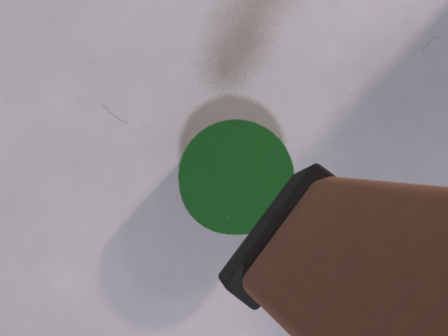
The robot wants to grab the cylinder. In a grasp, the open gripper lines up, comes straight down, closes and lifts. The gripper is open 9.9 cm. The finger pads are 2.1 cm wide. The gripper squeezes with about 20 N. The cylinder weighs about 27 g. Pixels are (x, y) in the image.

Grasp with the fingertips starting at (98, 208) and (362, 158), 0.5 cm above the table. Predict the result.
It's held firmly, and lifts cleanly.
